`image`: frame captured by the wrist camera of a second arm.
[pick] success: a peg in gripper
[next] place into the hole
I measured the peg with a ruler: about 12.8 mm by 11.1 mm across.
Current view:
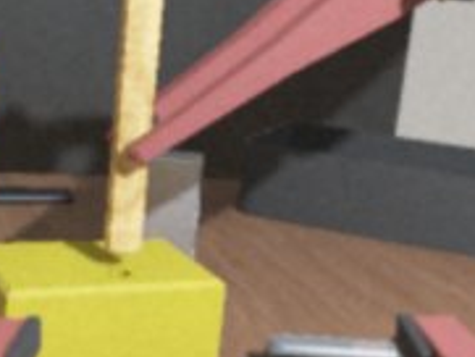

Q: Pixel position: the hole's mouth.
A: (112, 272)
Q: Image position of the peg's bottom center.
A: (121, 249)
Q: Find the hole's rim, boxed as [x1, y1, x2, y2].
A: [93, 266, 131, 278]
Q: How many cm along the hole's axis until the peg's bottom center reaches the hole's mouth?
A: 0.65 cm
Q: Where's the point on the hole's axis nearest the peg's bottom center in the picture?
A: (113, 254)
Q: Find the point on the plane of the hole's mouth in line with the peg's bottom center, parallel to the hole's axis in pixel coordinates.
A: (120, 267)
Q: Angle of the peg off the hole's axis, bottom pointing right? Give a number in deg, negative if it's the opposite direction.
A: 0
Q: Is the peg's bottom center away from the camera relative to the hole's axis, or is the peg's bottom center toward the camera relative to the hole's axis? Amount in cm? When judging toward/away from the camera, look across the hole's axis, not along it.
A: Can't tell exactly from this view: somewhere between 0.10 cm away and 1.40 cm away. I'd look again from closer, or from another side.
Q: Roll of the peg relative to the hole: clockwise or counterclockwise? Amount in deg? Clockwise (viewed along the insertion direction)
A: Unclear from this view: somewhere between 22° clockwise and 12° counterclockwise. I'd look again from closer, or from another side.
